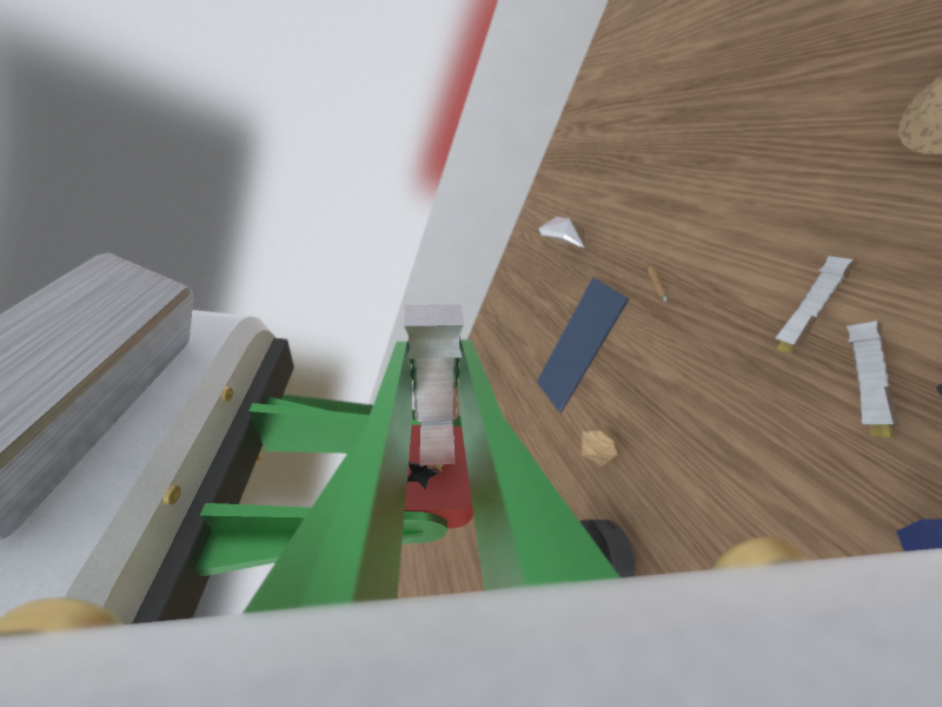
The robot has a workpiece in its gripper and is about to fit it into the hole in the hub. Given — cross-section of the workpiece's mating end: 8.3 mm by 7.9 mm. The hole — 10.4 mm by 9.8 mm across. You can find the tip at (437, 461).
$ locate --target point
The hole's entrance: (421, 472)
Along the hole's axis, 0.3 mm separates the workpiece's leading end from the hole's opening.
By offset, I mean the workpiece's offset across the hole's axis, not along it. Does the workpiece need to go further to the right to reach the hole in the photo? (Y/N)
N
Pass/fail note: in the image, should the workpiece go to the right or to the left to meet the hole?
To the left
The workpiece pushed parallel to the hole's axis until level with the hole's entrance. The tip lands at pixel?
(437, 462)
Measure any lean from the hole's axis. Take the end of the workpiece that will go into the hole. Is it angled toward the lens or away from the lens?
Toward the lens
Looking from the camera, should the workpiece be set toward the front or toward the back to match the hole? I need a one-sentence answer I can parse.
It should be set toward the front.
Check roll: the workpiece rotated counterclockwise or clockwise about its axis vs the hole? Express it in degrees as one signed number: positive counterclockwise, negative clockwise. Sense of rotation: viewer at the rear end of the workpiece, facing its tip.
4
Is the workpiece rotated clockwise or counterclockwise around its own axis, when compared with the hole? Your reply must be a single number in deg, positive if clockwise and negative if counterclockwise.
-4
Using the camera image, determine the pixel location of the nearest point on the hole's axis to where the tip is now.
(421, 471)
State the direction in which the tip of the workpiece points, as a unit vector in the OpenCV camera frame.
[-0.05, 0.72, 0.69]
